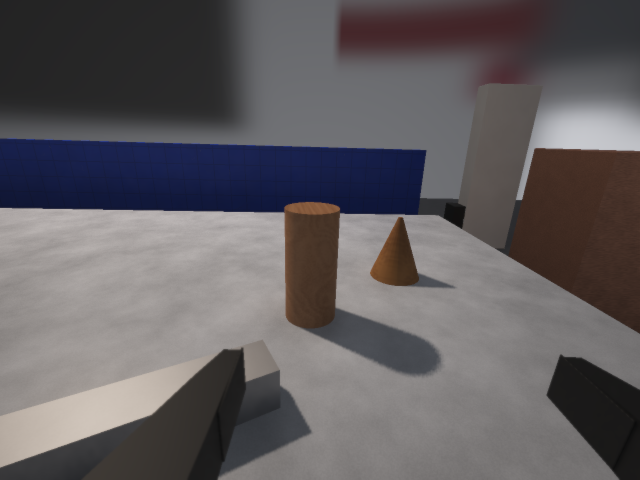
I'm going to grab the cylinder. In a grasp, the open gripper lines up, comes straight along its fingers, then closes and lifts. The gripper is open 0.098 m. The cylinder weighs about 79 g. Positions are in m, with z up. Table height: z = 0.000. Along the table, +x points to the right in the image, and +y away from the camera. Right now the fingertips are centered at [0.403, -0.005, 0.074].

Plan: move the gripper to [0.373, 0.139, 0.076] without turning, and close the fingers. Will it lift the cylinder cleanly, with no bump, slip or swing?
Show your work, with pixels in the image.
Open fingertips: [249, 230] and [377, 233]
Their height above the table: 0.076 m
Way in: clear.
The fingers overlap it by 0.016 m from their tips.
Width at the pads: 0.040 m
Once gripped, the pads press on it about 15° from head-on.
Weight: about 79 g
Center of mass: [311, 264]
The pads can hold that.
Answer: Yes

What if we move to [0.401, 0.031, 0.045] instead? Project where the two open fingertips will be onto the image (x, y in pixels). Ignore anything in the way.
[263, 362] and [475, 367]

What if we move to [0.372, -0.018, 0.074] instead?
[119, 399] and [474, 407]

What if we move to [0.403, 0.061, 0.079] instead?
[274, 269] and [462, 274]

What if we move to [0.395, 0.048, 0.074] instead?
[255, 288] and [456, 293]

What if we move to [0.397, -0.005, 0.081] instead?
[225, 349] and [541, 356]

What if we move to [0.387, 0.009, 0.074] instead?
[209, 339] and [480, 345]
